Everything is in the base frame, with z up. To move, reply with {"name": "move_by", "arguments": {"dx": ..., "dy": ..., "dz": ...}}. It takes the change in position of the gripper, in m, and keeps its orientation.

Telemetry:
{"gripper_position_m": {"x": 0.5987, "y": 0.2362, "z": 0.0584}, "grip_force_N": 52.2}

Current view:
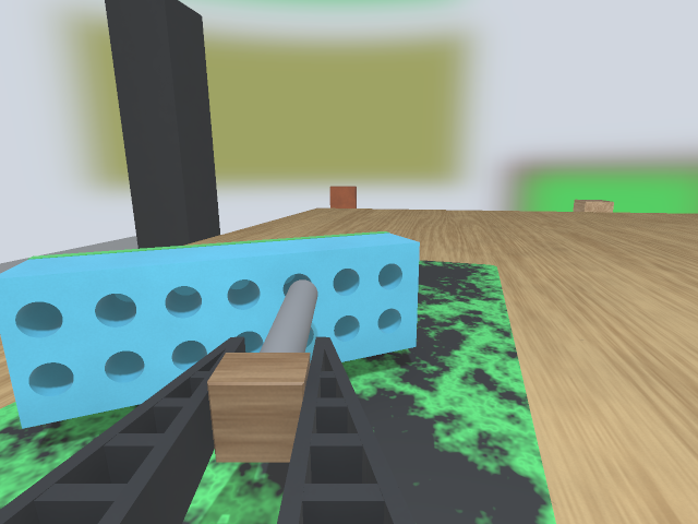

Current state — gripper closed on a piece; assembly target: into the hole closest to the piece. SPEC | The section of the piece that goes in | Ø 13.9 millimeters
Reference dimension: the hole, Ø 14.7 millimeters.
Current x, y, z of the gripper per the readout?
{"x": 0.5987, "y": 0.2362, "z": 0.0584}
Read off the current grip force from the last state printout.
52.2 N
